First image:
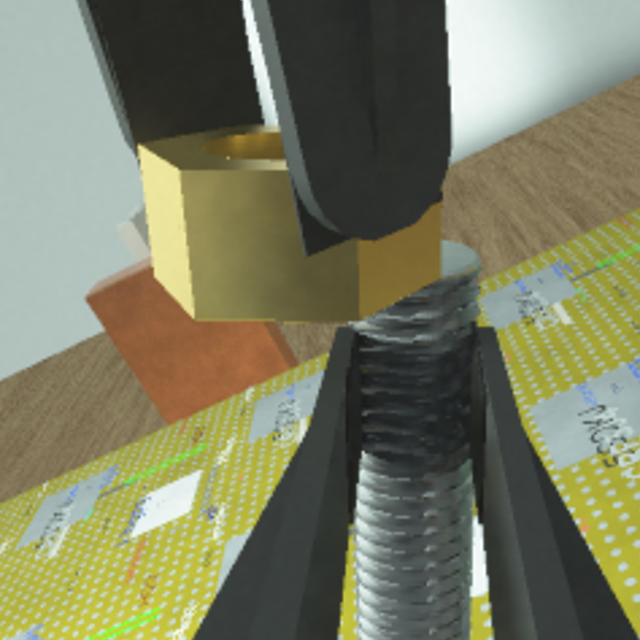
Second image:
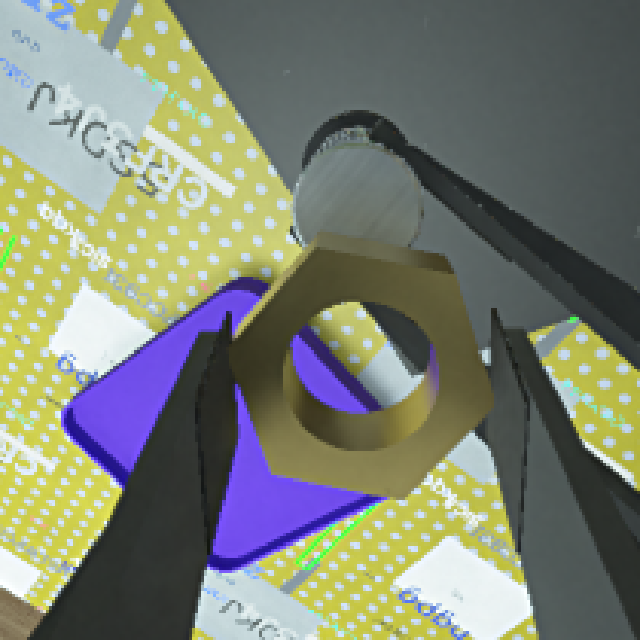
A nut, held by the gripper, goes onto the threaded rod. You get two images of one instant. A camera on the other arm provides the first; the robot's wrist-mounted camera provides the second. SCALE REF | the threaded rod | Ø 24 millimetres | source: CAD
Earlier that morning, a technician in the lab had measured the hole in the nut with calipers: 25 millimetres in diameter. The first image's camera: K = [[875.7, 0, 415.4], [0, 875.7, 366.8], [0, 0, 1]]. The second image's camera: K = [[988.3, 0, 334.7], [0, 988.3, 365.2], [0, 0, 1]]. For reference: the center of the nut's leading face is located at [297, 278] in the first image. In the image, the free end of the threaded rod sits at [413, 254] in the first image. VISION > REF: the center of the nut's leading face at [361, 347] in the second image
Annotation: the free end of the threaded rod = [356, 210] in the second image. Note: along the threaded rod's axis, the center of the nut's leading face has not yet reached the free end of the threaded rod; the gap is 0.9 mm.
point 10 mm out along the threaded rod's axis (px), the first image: [413, 196]
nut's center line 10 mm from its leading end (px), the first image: [293, 215]
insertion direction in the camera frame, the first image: [0.00, 0.92, 0.40]
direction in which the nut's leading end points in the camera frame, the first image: [0.00, 0.92, 0.40]
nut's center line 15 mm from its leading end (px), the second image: [361, 369]
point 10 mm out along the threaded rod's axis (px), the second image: [356, 217]
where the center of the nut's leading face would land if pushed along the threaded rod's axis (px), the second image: [361, 345]
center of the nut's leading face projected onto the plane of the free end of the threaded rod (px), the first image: [297, 284]
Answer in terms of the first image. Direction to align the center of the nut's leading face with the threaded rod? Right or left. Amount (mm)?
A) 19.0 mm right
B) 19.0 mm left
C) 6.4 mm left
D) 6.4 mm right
A
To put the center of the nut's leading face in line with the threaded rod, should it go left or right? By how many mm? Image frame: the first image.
19.0 mm right
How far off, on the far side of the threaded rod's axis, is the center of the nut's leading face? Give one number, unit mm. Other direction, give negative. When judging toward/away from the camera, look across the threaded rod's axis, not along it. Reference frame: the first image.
-15.1
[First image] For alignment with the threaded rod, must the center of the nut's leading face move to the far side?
yes
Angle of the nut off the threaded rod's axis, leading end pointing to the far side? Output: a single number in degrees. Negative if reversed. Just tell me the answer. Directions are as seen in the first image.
0
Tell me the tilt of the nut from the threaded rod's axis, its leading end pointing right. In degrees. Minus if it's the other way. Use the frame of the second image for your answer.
0
